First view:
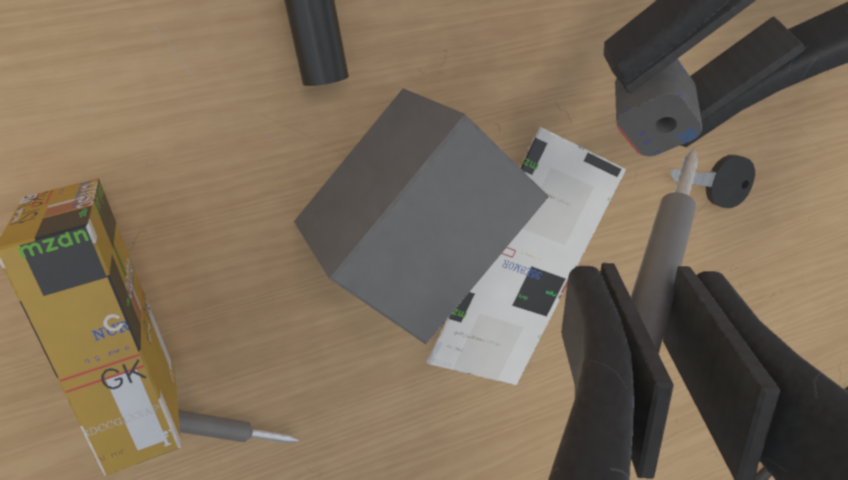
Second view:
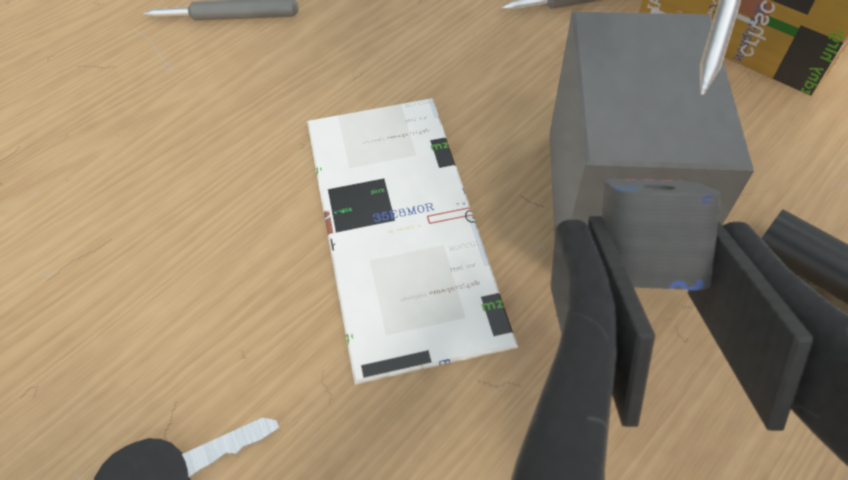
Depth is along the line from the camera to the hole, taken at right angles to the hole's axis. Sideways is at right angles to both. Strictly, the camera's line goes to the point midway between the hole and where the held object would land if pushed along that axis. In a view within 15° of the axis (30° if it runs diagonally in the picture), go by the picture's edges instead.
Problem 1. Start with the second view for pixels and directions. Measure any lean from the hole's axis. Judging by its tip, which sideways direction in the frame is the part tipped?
Left
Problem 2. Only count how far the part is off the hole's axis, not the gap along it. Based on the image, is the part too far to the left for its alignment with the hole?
No
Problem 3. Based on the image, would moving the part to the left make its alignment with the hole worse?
No
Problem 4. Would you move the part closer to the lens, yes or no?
No
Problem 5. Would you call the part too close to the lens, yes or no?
Yes
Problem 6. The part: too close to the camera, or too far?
Too close
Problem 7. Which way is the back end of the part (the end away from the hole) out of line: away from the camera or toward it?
Away from the camera
